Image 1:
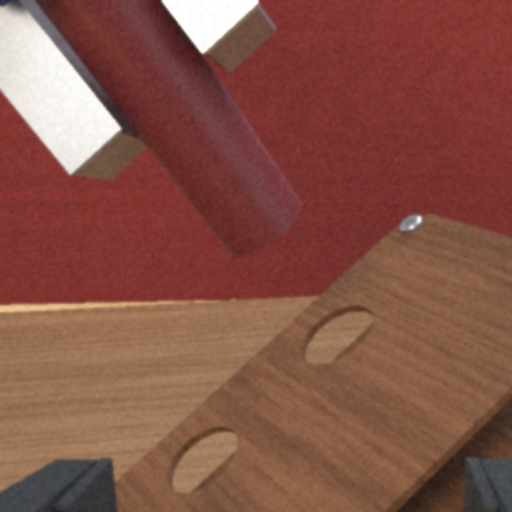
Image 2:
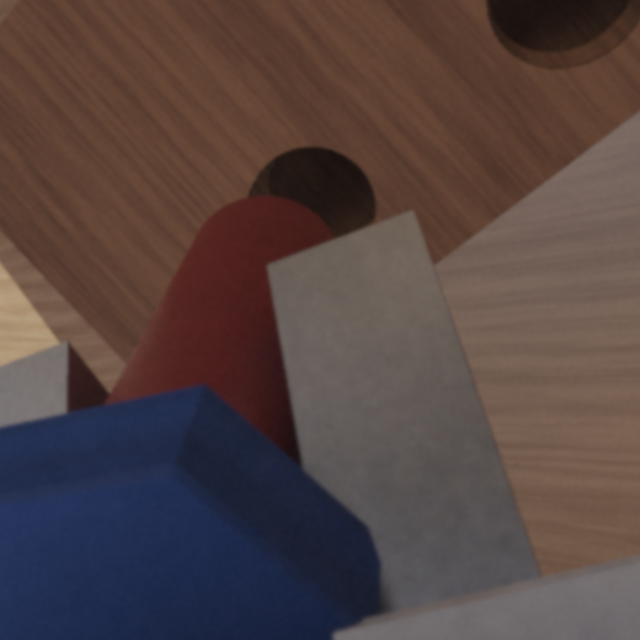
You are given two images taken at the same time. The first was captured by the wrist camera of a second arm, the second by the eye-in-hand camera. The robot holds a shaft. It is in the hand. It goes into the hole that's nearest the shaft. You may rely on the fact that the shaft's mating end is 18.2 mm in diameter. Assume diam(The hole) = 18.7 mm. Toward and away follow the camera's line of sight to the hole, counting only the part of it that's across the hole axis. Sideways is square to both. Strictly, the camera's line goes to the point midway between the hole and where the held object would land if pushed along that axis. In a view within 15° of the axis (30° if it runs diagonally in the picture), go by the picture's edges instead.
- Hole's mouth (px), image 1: [336, 334]
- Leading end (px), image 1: [265, 228]
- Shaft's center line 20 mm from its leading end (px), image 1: [204, 144]
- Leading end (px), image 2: [264, 269]
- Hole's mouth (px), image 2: [310, 211]
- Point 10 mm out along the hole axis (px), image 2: [298, 229]
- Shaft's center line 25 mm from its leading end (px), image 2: [231, 364]
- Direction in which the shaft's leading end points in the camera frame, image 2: [0.28, -0.47, 0.84]
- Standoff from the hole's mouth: 31.6 mm
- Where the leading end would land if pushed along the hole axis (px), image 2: [307, 202]
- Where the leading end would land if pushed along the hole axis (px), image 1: [337, 337]
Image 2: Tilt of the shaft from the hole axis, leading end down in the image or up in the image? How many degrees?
3° up
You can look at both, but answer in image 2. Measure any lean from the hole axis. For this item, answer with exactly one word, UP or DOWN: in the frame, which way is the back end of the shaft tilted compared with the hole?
DOWN
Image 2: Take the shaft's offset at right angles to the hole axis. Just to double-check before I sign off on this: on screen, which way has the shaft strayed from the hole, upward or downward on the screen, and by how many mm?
Upward, 1.2 mm
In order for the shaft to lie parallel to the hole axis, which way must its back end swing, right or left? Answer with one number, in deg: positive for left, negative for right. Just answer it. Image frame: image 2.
+4
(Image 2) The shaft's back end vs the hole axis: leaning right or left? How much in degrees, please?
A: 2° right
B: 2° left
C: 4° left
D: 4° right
D
